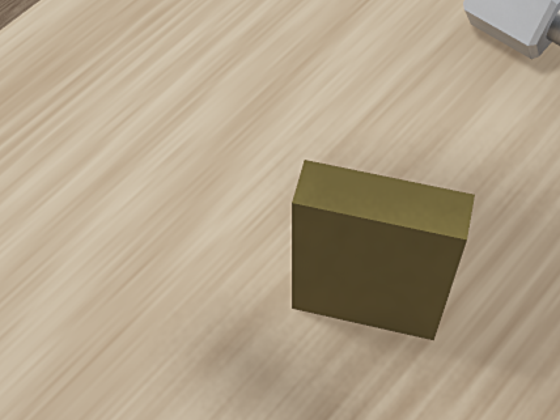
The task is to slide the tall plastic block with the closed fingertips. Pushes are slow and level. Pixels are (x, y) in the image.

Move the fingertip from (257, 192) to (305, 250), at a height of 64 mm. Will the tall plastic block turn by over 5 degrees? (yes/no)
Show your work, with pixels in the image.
In the image, it goes mostly down.
The center of mass is at (374, 257). Projected to the push's height, it's at (377, 237).
The push's line passes left of the center of mass.
Pushing down, left of the center of mass, turns it counterclockwise.
Answer: yes
